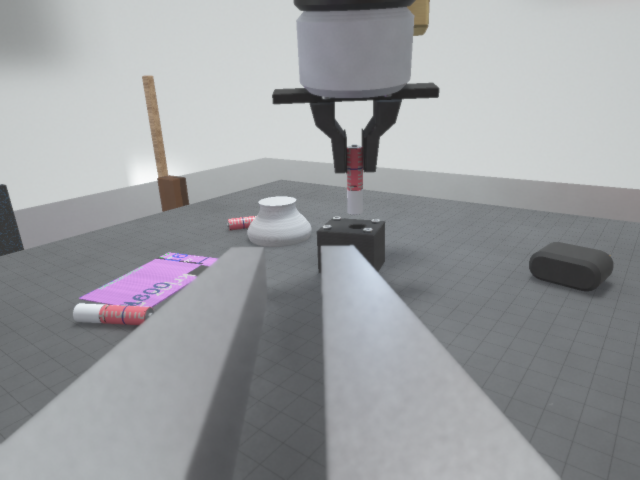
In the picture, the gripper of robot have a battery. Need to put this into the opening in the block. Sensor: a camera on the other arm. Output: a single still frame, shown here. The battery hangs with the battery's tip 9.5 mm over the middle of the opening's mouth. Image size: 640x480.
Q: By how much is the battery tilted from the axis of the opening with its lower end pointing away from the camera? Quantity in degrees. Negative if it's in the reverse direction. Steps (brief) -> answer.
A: If it were straight, the battery would be seen about 74° from end-on
It's seen about 72° from end-on
Its rear end leans 74 - 72 = 2° closer to the camera, so its lower end points farther from the camera
So: 2
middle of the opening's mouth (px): (357, 226)
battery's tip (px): (355, 212)
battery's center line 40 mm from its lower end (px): (354, 153)
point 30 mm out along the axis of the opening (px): (356, 182)
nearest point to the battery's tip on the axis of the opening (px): (357, 212)
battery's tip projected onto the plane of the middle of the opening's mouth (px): (355, 226)
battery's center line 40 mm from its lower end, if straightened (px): (354, 152)
